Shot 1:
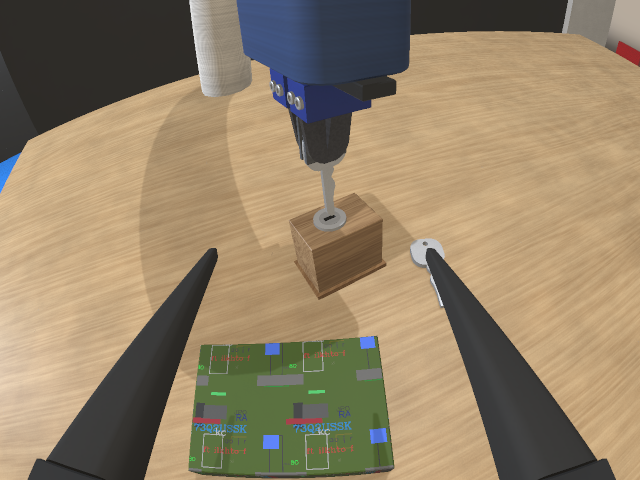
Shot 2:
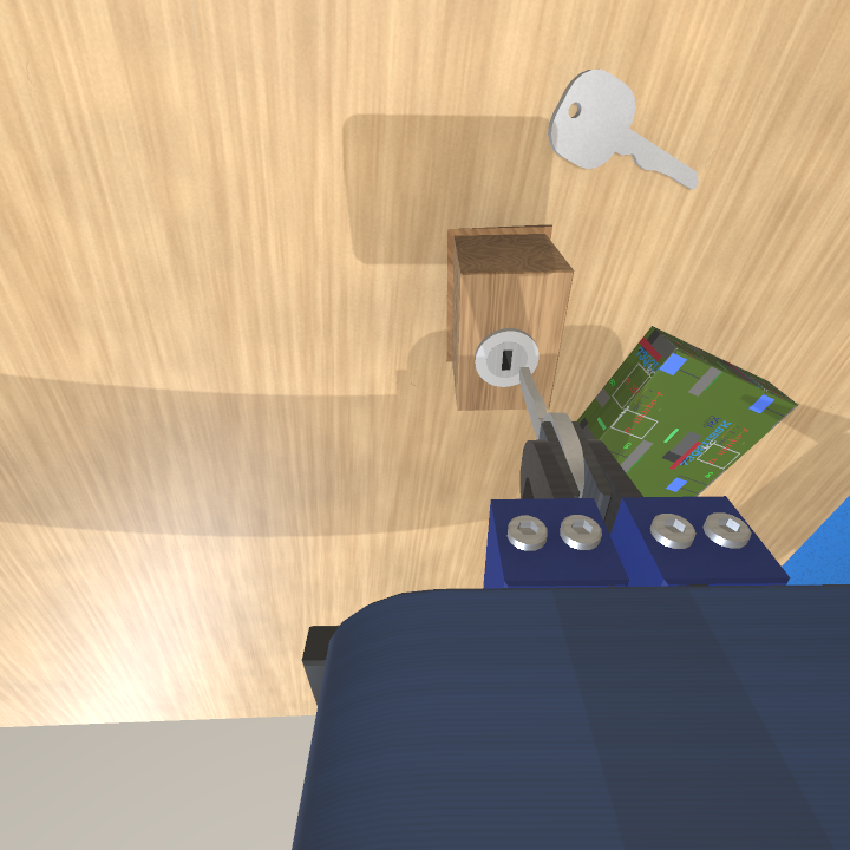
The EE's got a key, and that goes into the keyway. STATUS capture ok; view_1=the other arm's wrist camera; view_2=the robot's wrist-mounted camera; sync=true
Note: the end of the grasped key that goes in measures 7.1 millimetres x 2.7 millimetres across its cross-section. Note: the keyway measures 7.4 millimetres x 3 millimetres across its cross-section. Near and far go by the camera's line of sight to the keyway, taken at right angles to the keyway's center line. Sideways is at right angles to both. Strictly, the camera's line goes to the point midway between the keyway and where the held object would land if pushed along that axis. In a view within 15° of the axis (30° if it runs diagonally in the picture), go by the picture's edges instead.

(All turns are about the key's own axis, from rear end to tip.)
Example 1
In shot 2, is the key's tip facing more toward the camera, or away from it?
Away
